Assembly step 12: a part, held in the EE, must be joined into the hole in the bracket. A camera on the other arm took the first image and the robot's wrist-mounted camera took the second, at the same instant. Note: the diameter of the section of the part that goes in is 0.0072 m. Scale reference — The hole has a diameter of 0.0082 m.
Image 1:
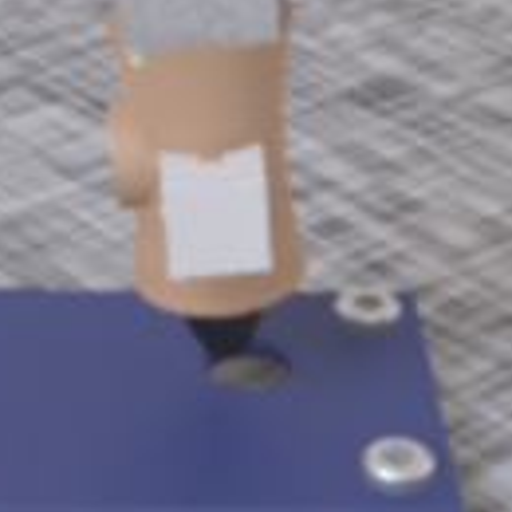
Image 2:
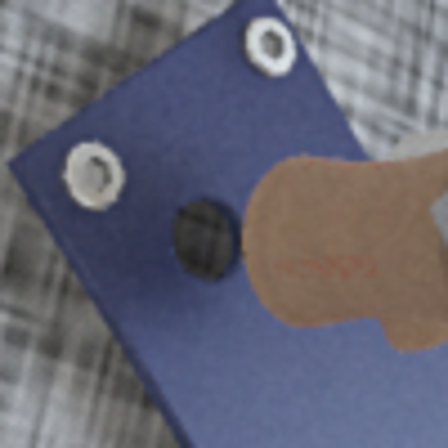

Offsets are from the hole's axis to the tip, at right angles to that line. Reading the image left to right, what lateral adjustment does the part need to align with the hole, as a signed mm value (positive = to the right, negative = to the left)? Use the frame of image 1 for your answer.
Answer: +2.2 mm
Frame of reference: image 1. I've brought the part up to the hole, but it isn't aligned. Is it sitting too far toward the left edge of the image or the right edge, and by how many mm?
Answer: The left edge, 2.2 mm
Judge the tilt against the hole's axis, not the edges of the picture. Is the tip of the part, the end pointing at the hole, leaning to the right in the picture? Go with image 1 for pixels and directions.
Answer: Yes
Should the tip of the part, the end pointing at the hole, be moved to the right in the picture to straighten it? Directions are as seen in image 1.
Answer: No
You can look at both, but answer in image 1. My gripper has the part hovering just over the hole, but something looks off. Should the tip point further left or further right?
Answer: Further left.
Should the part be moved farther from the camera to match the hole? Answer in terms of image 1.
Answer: Yes
